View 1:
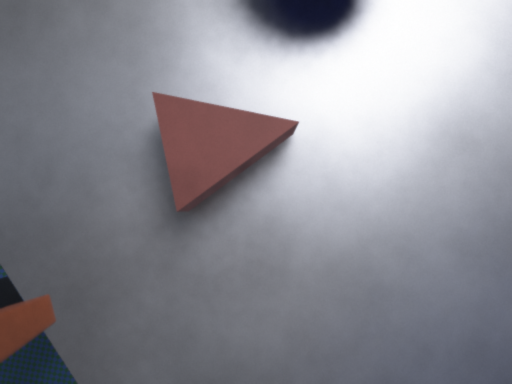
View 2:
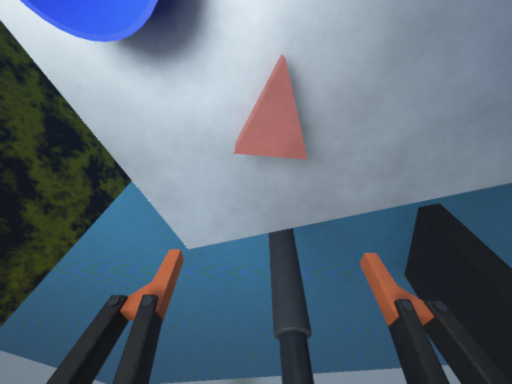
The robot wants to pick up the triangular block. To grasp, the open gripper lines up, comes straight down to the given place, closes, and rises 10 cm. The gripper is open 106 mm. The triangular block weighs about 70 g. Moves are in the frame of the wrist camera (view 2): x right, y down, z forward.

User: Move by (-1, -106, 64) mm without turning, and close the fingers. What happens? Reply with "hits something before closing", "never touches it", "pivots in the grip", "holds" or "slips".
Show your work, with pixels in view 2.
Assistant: Open fingertips: (207, 116) and (324, 118)
Their height above the table: 10 mm
Way in: clear.
The fingers overlap it by 19 mm from their tips.
Width at the pads: 46 mm
Once gripped, the pads press on it about 25° from head-on.
Weight: about 70 g
Center of mass: (273, 123), 4 mm horizontally from the middle of where it's gripped
The pads can hold that.
Answer: holds

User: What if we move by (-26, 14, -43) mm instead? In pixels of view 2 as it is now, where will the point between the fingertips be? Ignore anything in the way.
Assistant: (213, 329)

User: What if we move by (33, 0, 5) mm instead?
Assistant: (324, 253)

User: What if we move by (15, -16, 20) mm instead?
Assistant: (291, 224)

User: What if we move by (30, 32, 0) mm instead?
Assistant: (322, 310)

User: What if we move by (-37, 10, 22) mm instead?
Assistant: (217, 260)

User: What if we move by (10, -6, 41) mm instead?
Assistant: (280, 232)

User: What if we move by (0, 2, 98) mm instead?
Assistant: (264, 228)

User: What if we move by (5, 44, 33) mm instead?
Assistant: (275, 301)
